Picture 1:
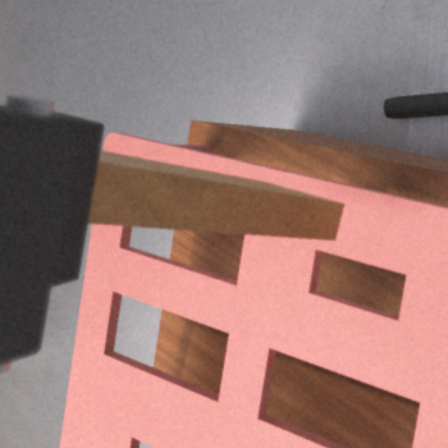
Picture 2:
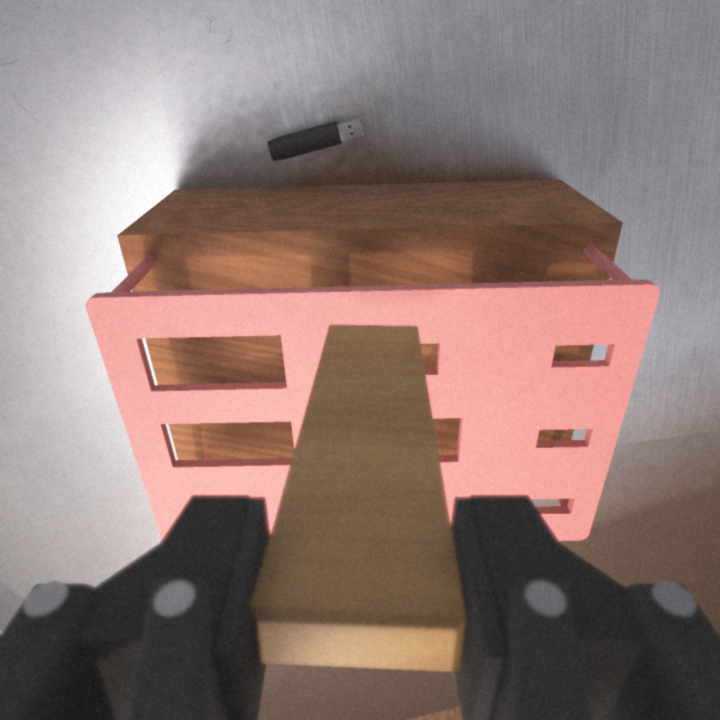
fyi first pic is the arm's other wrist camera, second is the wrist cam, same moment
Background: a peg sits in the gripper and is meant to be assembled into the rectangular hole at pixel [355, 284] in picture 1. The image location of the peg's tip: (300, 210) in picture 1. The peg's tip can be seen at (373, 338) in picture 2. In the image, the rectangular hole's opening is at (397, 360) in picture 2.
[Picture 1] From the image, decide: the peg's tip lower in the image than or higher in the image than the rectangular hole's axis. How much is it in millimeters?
24.4 mm higher
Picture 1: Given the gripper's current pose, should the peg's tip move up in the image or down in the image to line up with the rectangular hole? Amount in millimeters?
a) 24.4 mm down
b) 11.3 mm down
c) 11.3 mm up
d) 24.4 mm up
a
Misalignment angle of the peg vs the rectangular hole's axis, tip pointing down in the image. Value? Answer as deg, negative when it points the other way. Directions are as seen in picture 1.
8
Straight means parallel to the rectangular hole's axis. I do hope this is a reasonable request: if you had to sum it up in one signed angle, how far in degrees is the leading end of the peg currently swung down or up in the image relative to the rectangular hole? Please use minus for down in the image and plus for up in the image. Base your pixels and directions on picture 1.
-8°
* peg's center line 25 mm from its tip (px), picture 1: (244, 202)
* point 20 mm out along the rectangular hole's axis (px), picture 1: (322, 295)
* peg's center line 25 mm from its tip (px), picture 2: (371, 371)
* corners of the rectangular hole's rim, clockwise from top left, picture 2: (355, 345), (440, 343), (438, 374), (356, 376)
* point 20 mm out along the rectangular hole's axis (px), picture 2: (400, 389)
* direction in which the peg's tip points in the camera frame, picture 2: [0.04, -0.41, 0.91]
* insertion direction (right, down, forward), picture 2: [0.00, -0.52, 0.85]
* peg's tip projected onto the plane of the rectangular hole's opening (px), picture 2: (371, 307)
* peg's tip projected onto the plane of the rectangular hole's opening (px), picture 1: (341, 206)
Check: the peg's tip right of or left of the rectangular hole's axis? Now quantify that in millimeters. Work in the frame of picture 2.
7.8 mm left
